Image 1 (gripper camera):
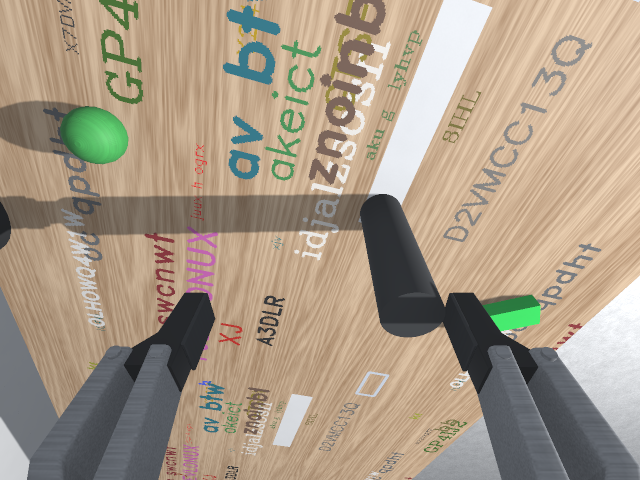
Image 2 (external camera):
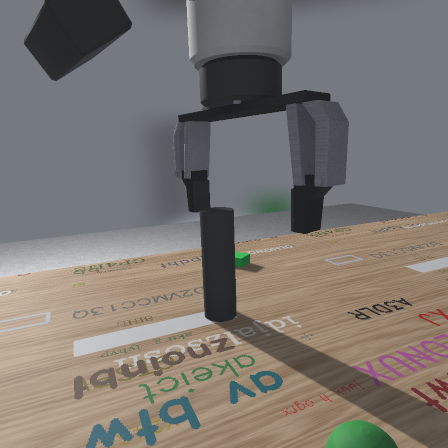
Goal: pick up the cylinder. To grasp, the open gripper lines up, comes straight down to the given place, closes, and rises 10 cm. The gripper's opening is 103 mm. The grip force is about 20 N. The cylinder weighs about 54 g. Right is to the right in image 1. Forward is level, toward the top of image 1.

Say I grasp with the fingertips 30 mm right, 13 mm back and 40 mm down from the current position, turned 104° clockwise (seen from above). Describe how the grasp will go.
It's held firmly, and lifts cleanly.
